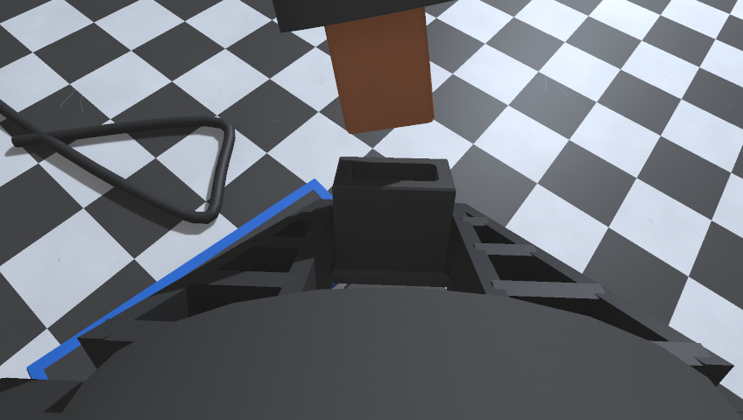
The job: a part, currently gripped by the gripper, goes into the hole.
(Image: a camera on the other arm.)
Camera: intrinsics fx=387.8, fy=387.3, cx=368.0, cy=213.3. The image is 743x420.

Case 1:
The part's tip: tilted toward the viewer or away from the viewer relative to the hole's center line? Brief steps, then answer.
If it were straight, the part would be seen about 69° from end-on
It's seen about 73° from end-on
Its tail end leans 73 - 69 = 4° away from the viewer, so its tip points toward the viewer
Answer: Toward
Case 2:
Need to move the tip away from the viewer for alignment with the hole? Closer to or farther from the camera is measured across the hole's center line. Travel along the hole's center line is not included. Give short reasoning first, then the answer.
Tip at (390, 123), hole at (393, 171)
Gap along the axis ≈ 8.0 mm
Pushed straight in, it lands at (389, 160)
Its miss has a component of 10.3 px away from the viewer
Scale that way ≈ 2.31 px/mm
Offset = 10.3 / 2.31 = 4.5 mm
Answer: No
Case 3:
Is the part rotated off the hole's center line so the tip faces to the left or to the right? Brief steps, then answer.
Tip at (390, 123)
20 mm back along its center line: (373, 7)
If it were straight, that would be at (395, 5)
The difference has a component of 22.2 px to the left
At about 6.06 px/mm, that's 22.2 / 6.06 = 3.7 mm
Its tail end leans asin(3.7 / 20) = 11° that way, so its tip points to the right
Answer: Right
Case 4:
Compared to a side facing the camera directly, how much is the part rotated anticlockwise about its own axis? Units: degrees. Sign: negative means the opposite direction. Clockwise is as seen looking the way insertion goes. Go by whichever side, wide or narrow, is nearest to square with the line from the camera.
-4
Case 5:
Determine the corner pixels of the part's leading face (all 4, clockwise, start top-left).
(352, 124), (431, 112), (433, 122), (348, 134)
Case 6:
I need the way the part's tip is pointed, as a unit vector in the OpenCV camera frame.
[0.17, 0.86, 0.49]
